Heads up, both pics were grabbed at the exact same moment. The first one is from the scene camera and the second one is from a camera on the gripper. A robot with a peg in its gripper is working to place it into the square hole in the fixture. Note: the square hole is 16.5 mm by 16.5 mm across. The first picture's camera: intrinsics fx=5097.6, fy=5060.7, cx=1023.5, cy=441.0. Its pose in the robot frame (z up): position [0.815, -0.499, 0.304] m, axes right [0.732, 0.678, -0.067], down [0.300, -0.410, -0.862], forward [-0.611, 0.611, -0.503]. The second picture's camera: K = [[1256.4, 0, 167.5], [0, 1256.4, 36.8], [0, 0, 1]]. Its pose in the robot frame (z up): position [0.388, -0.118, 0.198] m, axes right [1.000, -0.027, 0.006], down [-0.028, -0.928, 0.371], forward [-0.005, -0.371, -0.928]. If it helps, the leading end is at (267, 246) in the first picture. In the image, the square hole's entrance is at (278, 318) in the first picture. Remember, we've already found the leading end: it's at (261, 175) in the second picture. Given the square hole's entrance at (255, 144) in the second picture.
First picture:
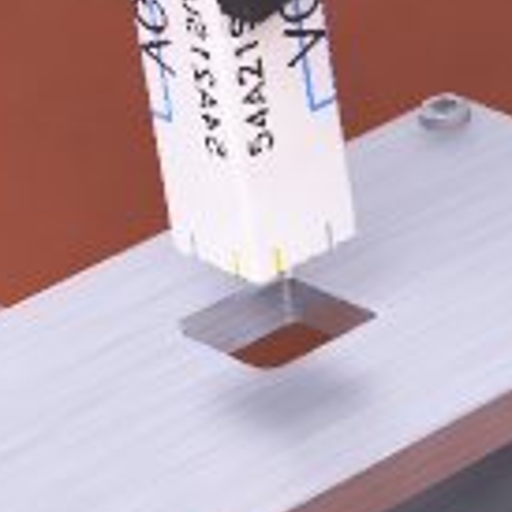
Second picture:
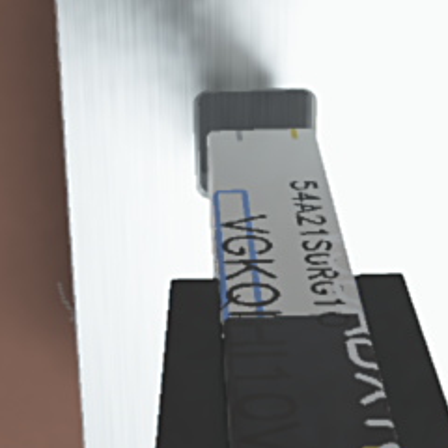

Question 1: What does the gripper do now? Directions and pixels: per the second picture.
It's lined up and straight, so guide it straight in.

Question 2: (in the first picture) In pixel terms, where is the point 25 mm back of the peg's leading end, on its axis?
(234, 45)

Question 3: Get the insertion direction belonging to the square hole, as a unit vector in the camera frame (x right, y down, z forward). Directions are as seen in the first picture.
[0.07, 0.86, 0.50]

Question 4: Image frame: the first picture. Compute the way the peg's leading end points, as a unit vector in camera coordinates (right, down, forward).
[0.07, 0.86, 0.50]

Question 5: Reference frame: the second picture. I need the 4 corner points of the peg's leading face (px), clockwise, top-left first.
(214, 134), (308, 131), (307, 214), (215, 217)

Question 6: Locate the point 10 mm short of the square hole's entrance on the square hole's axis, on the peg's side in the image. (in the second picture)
(260, 177)

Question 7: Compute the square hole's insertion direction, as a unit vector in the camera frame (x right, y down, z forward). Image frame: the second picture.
[-0.01, -0.37, 0.93]

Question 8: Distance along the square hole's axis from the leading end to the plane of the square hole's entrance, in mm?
9.3 mm

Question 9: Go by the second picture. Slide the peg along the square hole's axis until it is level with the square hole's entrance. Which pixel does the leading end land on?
(256, 144)

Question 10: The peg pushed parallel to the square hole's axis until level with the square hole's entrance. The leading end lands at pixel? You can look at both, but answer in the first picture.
(278, 319)
